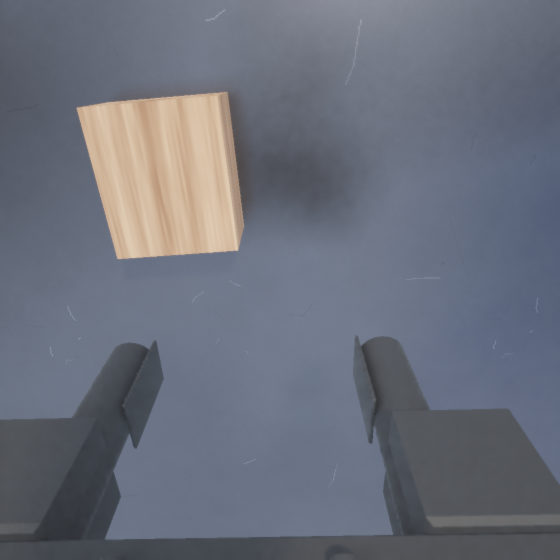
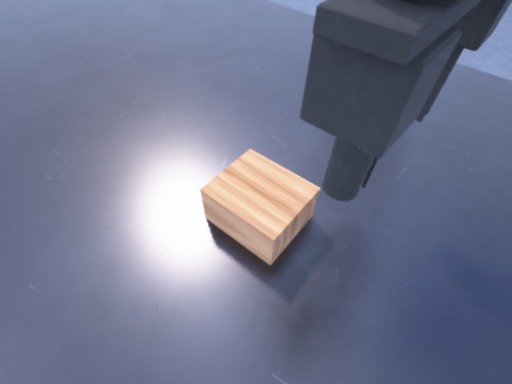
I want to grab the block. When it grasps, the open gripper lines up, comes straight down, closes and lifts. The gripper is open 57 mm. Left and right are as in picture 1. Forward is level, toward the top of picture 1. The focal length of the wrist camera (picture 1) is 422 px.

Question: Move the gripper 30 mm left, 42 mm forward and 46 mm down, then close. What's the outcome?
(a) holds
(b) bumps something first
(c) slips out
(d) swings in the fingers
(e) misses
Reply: a

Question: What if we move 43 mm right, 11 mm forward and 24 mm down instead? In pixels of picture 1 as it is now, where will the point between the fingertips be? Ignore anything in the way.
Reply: (387, 286)
